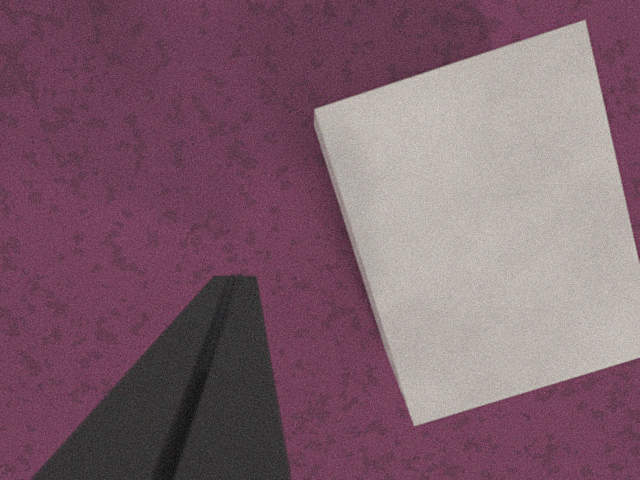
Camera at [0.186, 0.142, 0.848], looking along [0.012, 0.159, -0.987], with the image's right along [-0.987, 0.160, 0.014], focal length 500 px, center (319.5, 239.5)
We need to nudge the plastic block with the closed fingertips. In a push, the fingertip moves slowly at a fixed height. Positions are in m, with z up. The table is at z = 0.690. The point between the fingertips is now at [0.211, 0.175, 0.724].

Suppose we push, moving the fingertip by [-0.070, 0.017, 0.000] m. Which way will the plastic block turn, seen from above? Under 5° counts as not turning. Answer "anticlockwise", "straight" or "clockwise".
anticlockwise

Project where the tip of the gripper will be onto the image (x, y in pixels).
[514, 318]

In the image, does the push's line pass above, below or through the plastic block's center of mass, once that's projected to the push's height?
Below it

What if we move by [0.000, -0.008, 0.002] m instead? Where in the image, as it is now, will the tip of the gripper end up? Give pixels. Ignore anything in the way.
[230, 269]
